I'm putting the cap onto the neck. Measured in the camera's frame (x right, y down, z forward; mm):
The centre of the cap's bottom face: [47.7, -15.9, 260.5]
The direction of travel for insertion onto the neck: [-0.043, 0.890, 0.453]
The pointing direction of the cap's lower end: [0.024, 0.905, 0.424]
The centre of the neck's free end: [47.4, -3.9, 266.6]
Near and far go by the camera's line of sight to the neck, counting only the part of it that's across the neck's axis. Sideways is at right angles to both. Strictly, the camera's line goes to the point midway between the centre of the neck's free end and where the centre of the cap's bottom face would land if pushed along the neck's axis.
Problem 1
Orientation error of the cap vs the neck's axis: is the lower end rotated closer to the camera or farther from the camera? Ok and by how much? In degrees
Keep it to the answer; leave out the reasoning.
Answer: Closer, 1°
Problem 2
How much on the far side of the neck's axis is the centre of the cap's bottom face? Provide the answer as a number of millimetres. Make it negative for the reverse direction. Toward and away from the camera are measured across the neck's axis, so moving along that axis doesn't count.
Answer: 0
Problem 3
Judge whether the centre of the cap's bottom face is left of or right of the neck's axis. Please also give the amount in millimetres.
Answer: 0 mm
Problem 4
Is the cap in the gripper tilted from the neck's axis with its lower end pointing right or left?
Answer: Right
